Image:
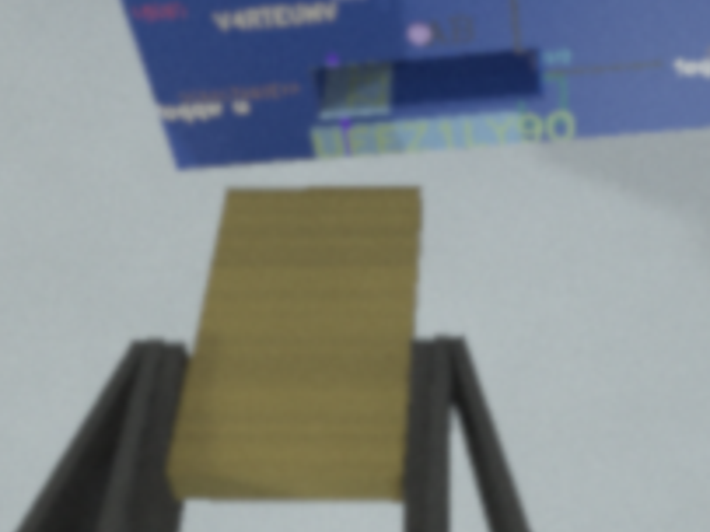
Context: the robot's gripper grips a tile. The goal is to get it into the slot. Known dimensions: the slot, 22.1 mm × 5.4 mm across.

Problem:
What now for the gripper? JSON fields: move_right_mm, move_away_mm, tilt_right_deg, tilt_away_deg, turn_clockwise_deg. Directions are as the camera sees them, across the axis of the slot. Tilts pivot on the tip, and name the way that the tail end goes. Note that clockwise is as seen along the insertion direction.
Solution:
{"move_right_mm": 9.5, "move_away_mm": -15.9, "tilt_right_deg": 1, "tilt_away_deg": 0, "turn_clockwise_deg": -4}

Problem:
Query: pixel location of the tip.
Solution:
[325, 200]

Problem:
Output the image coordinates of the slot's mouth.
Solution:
[427, 83]

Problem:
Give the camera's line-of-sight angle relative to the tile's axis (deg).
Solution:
42°

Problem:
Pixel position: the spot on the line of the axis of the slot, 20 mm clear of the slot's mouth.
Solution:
[421, 220]

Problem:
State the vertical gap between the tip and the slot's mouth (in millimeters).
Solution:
0 mm

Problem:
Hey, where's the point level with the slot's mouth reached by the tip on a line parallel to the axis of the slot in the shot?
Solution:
[325, 198]

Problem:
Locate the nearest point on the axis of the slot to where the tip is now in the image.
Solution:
[427, 85]

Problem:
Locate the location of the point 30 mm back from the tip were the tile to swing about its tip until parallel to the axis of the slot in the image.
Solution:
[301, 414]
